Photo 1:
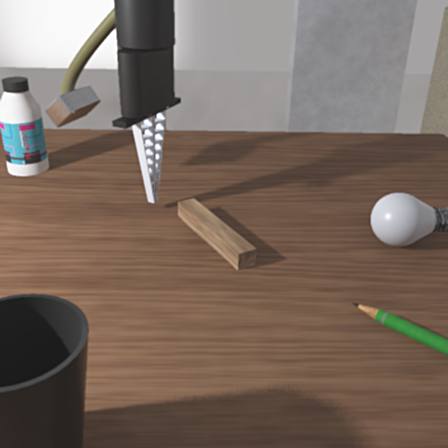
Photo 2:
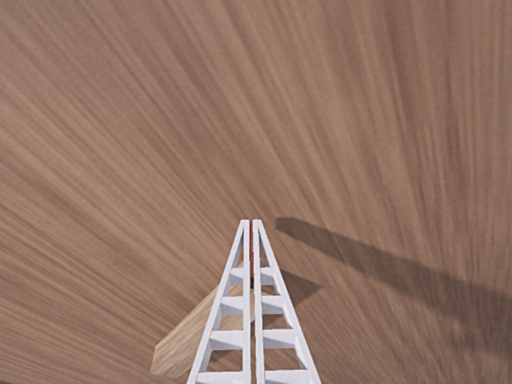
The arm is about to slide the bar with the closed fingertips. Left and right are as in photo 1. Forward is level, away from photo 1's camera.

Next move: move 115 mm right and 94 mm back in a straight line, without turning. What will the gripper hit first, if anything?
The bar
